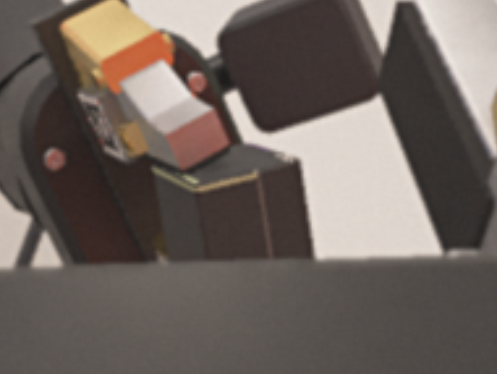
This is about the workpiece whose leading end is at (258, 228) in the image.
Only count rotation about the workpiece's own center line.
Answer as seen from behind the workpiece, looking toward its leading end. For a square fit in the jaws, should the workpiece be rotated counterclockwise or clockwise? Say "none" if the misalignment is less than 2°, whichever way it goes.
Clockwise
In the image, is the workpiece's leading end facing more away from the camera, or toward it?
Toward
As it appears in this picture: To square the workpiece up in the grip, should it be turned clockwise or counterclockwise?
Counterclockwise
